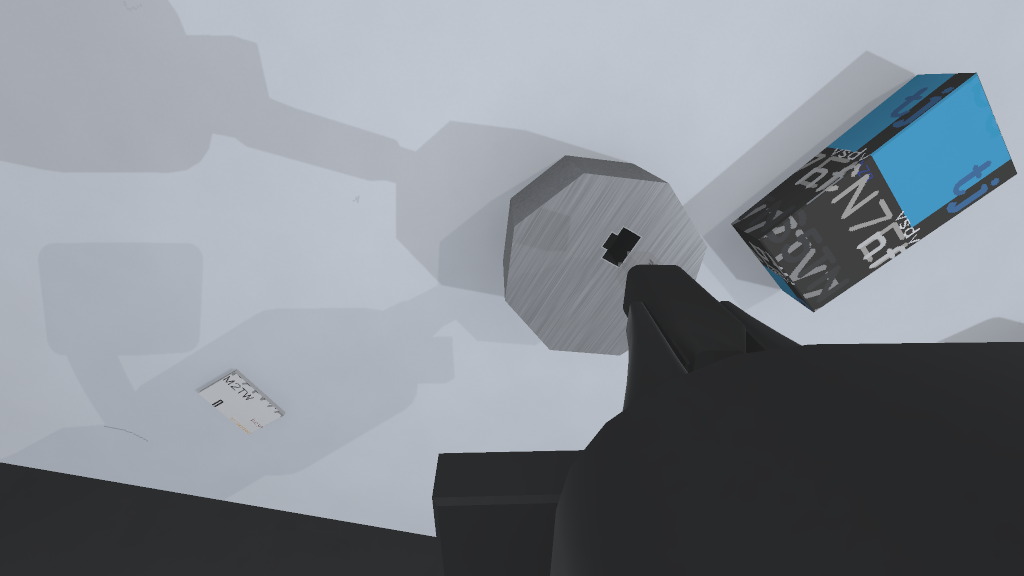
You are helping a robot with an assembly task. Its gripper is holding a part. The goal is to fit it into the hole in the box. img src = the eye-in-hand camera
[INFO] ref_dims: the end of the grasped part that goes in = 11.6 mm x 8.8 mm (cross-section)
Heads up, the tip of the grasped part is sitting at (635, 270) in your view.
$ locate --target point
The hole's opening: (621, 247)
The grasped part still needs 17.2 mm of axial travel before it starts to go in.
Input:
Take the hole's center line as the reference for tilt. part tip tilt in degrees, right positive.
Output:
2
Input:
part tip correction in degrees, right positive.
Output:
-2
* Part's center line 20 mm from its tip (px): (658, 298)
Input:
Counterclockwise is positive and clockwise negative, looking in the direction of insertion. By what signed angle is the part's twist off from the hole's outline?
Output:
+29°
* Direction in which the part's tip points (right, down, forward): [0.00, -0.39, 0.92]
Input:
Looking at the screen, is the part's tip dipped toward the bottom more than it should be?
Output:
Yes
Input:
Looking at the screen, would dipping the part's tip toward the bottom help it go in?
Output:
No
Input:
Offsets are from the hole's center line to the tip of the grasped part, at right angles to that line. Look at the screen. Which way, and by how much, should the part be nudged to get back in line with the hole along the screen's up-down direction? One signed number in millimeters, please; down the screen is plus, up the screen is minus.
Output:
-0.7 mm
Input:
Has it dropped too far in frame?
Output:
Yes
